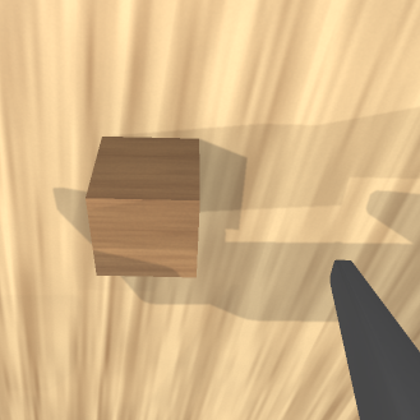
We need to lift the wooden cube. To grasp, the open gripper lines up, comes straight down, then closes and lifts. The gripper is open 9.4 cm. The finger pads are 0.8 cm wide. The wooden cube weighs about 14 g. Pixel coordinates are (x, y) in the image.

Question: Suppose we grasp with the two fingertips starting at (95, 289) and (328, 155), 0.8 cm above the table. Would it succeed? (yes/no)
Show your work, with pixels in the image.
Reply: Way in: clear.
The fingers overlap it by 2.1 cm from their tips.
They only catch its edge, so the first finger pushes it aside.
Answer: no
